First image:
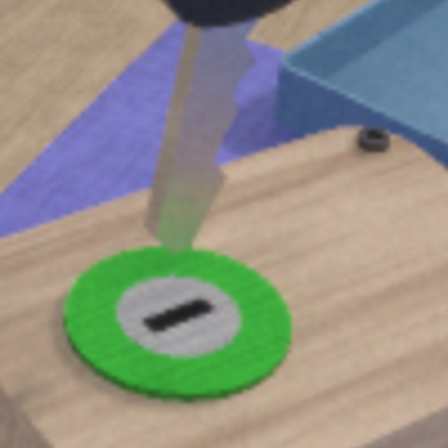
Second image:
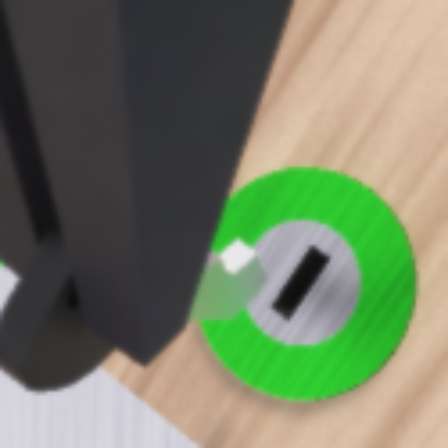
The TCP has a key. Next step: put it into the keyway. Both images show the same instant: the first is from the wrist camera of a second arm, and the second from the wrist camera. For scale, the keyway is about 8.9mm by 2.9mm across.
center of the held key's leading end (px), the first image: x=175, y=243
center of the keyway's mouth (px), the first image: x=178, y=315
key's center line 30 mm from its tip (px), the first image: x=227, y=24
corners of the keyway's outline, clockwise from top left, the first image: x=140, y=320, x=202, y=296, x=216, y=310, x=154, y=334
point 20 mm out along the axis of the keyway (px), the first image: x=194, y=176
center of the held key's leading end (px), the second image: x=253, y=280
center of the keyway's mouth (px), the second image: x=300, y=282
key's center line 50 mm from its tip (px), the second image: x=59, y=276
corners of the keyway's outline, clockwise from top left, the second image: x=311, y=243, x=331, y=258, x=289, y=321, x=269, y=307
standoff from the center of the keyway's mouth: 10.4 mm
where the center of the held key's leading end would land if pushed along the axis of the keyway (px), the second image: x=290, y=284
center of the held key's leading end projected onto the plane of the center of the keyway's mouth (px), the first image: x=168, y=313

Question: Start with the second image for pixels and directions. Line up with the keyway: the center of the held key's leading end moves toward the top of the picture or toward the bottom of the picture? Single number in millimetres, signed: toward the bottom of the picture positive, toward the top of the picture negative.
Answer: -0.4

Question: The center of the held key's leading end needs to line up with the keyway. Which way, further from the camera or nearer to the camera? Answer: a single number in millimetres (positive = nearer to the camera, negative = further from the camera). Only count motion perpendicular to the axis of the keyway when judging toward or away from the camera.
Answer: 1.2

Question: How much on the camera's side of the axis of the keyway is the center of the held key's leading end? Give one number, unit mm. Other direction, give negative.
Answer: -1.2

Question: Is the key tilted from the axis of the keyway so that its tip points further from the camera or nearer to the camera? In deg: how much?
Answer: further, 6°

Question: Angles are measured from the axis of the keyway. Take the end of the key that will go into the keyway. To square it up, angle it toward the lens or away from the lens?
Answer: Toward the lens

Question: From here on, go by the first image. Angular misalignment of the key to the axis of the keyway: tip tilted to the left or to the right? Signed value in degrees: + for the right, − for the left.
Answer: -5
